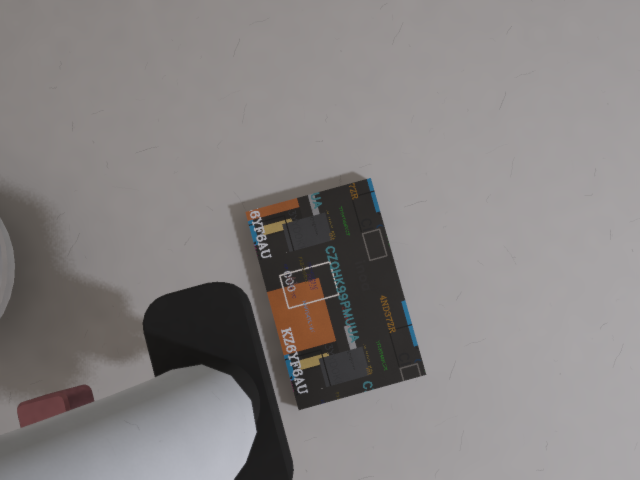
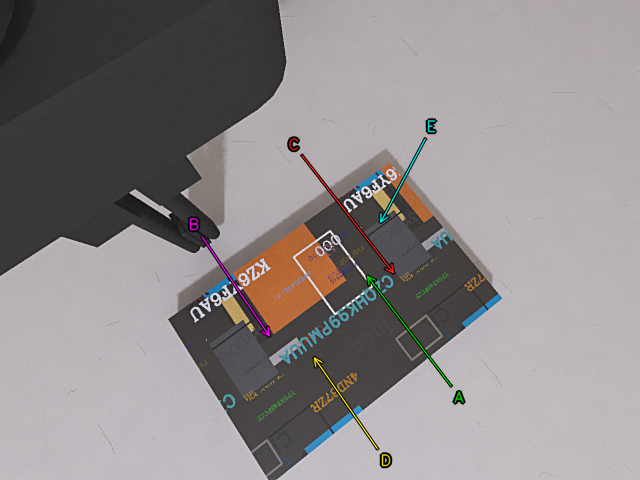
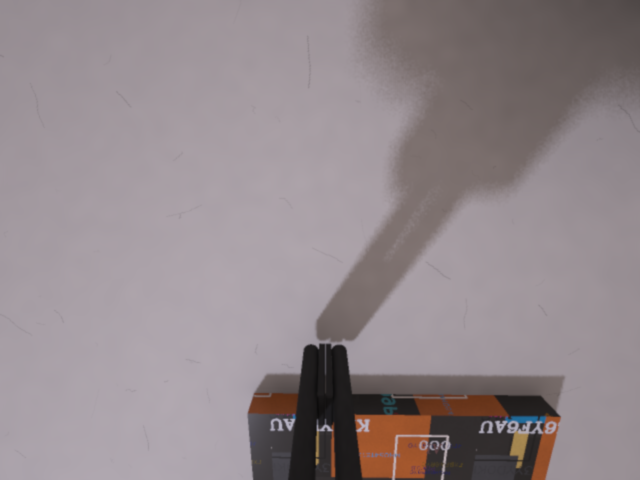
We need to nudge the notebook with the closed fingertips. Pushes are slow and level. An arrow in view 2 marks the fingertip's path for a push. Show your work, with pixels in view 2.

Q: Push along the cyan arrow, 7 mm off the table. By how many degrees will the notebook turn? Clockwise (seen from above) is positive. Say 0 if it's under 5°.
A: Center of mass: (335, 308)
Path: (425, 138) to (380, 222)
The line of the push goes through the center of mass.
That leaves almost no lever to turn it.
Answer: 0
